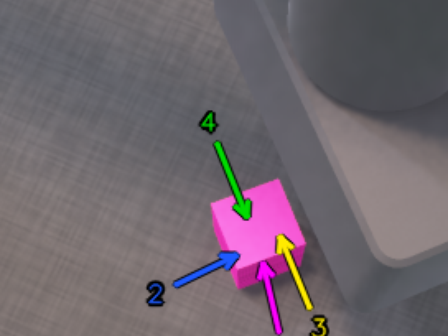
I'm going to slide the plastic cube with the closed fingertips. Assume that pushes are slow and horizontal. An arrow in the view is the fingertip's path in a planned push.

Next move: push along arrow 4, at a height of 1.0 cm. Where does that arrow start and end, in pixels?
From [217, 143] to [246, 216]

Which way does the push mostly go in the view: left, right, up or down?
down

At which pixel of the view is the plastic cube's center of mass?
[257, 236]

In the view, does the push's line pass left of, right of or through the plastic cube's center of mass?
Through it

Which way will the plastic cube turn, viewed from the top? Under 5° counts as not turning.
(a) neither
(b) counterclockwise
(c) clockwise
a
